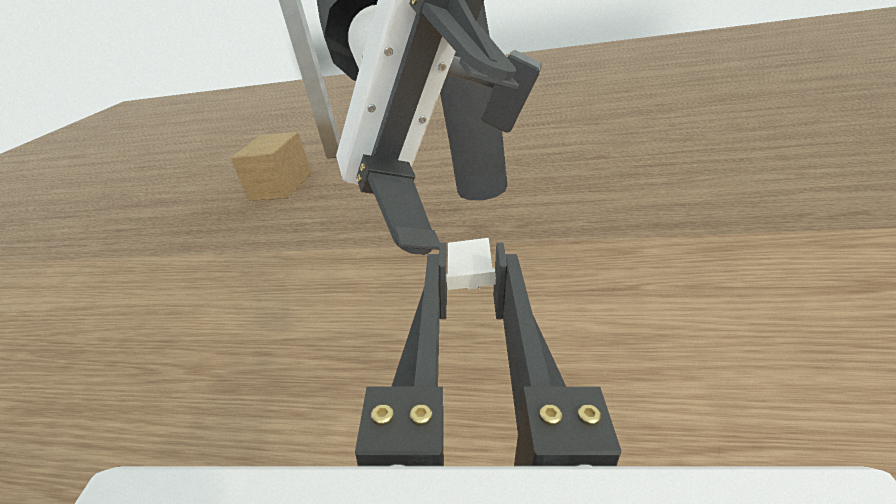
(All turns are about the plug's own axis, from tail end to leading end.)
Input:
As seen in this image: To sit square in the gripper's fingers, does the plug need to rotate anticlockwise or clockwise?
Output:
clockwise
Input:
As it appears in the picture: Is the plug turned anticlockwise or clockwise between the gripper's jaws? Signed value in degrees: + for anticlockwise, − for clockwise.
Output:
8.5
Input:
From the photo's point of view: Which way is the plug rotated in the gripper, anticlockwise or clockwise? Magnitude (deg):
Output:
8.5° anticlockwise
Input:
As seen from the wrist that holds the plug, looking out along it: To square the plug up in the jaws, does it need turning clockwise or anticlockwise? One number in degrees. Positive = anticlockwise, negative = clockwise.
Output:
-8.5
